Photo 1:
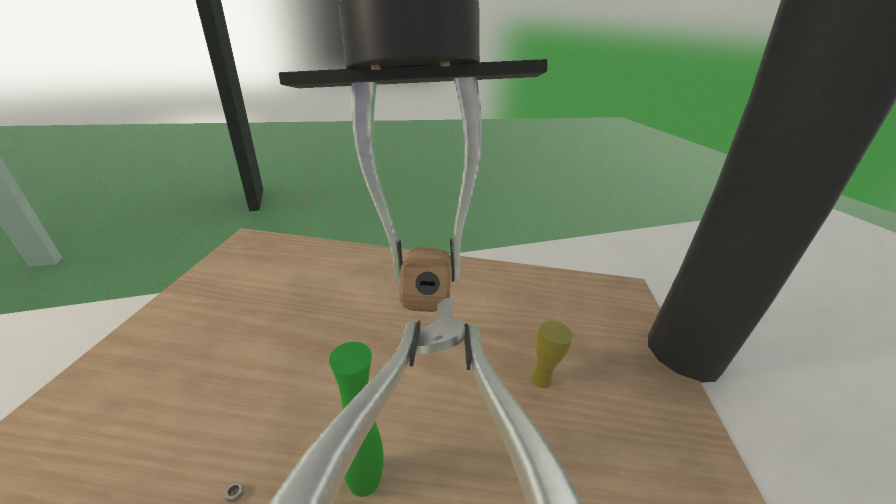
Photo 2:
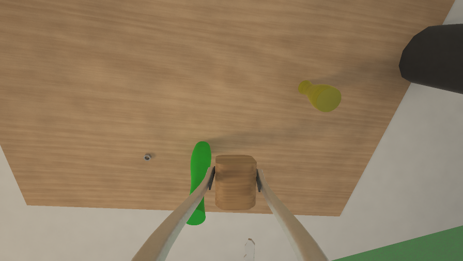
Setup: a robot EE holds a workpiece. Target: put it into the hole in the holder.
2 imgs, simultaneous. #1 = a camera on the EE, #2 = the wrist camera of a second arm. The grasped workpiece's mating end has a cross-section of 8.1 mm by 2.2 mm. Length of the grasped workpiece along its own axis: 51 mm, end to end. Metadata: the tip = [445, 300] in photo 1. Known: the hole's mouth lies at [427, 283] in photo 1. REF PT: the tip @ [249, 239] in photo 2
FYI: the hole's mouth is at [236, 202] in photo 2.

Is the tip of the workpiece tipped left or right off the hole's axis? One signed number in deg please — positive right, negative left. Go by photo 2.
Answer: 2
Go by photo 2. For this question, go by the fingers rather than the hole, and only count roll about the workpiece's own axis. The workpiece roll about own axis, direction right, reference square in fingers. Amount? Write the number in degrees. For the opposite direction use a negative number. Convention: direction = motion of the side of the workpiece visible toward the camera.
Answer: -20
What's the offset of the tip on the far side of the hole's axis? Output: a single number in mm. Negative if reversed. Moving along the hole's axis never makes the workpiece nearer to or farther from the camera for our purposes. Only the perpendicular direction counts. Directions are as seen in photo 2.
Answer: 1.0
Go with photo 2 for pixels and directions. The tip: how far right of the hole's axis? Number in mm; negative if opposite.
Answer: 10.7
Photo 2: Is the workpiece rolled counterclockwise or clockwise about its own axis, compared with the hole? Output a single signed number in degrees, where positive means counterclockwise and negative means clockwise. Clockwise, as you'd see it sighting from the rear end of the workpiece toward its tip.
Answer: 20
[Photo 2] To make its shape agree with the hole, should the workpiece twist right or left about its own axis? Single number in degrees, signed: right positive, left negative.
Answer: 20
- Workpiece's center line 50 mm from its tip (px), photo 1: [438, 346]
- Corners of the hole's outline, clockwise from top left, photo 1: [420, 280], [435, 281], [434, 286], [420, 285]
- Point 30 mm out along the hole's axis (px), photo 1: [423, 300]
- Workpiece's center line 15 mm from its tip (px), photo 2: [248, 257]
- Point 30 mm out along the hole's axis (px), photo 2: [235, 239]
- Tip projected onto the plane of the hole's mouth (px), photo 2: [250, 202]
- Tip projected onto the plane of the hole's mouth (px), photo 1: [446, 283]
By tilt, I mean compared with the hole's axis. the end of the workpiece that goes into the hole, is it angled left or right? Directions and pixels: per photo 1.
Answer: right
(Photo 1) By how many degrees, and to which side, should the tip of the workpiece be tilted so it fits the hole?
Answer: 2° to the left
